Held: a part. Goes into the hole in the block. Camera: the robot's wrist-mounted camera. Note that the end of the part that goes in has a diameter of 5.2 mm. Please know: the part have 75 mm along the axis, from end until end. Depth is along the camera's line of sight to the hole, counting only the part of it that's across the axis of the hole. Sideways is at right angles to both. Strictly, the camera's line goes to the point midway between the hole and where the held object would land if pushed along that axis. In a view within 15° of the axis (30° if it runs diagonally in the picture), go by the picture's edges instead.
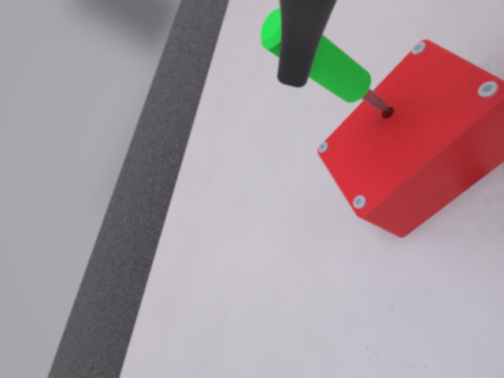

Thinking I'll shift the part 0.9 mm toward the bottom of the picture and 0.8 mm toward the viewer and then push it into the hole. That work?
No. Swing the part's rear end 3° toward the top of the picture and 8° away from the viewer, pivoting on its tip. Then make that move, and push it straight in.
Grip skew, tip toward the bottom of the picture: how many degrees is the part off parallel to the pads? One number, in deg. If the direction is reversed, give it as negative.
-7
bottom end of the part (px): x=387, y=110
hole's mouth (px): x=387, y=112
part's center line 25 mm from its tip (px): x=357, y=87
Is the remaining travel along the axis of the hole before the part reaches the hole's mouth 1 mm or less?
yes
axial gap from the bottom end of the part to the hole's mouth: 0.2 mm
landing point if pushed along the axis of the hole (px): x=388, y=110
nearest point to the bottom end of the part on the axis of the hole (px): x=387, y=112
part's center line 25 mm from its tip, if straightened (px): x=355, y=81
